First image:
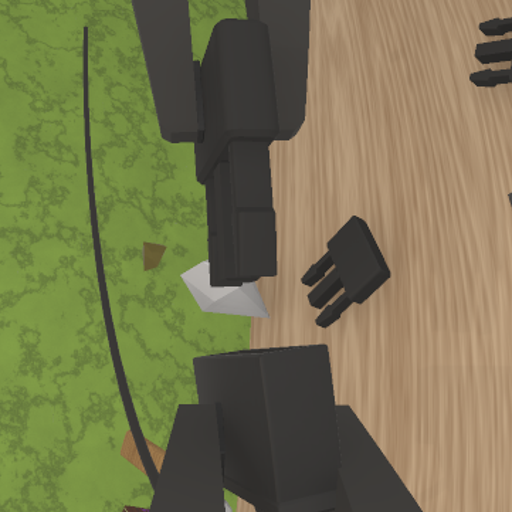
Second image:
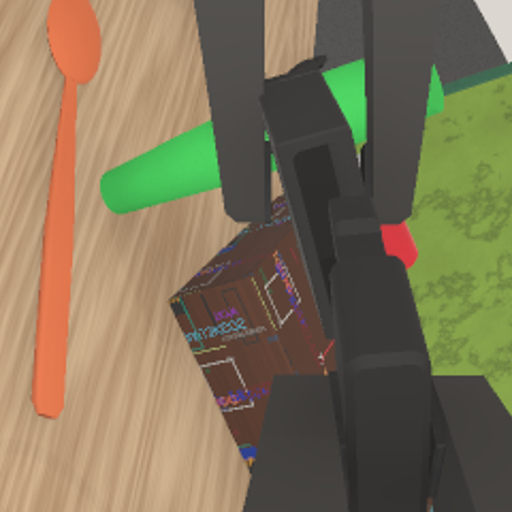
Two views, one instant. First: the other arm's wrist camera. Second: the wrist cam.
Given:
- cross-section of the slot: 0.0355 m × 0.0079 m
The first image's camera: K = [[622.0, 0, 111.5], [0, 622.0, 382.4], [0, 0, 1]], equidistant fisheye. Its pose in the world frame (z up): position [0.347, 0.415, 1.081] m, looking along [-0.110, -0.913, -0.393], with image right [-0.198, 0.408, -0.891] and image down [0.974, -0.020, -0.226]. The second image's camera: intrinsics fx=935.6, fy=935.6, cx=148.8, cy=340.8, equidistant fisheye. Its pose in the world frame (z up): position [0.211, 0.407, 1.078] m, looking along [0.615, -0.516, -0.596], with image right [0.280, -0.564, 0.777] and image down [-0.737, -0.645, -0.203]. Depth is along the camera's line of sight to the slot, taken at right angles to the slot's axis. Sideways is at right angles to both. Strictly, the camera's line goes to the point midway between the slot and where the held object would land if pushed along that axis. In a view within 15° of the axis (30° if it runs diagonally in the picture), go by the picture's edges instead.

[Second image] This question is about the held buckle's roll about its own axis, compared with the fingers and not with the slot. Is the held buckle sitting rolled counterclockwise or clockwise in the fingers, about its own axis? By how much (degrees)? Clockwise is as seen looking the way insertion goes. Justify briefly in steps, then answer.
Across its leading end, its midline runs from (334,287) to (376,284)
Square in the fingers, that would run from (334,285) to (376,286)
So it's rolled about 6° counterclockwise
Final answer: 6° counterclockwise

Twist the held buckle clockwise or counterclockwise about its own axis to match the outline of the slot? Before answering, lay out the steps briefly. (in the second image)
Across its leading end, its midline runs from (334,287) to (376,284)
Matched to the slot, that would run from (335,290) to (375,281)
So it's rolled about 8° clockwise
Final answer: counterclockwise

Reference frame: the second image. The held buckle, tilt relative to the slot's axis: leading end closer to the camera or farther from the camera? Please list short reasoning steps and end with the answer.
Leading end at (355,286)
30 mm back along its center line: (377,414)
If it were straight, that would be at (403,418)
The difference has a component of 12.0 px closer to the camera
At about 5.59 px/mm, that's 12.0 / 5.59 = 2.1 mm
Its back end leans asin(2.1 / 30) = 4° that way, so its leading end points farther from the camera
Final answer: farther

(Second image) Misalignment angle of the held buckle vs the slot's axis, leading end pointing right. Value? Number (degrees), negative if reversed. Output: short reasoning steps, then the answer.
Leading end at (355,286)
30 mm back along its center line: (377,414)
If it were straight, that would be at (403,418)
The difference has a component of 22.7 px left
At about 7.85 px/mm, that's 22.7 / 7.85 = 2.9 mm
Its back end leans asin(2.9 / 30) = 6° that way, so its leading end points right
Final answer: 6

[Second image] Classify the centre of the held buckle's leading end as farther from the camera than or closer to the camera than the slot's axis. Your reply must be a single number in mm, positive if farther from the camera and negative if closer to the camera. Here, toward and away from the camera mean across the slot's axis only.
0.1
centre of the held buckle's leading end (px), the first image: (239,281)
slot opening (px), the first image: (250,351)
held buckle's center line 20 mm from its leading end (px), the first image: (233,175)
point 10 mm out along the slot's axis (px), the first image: (242,297)
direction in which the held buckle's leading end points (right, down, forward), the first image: [0.04, 0.99, 0.09]
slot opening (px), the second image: (338,241)
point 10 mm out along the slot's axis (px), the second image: (351,274)
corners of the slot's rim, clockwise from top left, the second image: (290,153), (340,140), (379,318), (336,330)
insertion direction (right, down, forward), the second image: [-0.03, -0.61, 0.79]
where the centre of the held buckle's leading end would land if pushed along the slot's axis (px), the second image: (338,241)
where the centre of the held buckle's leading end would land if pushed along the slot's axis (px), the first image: (250,351)
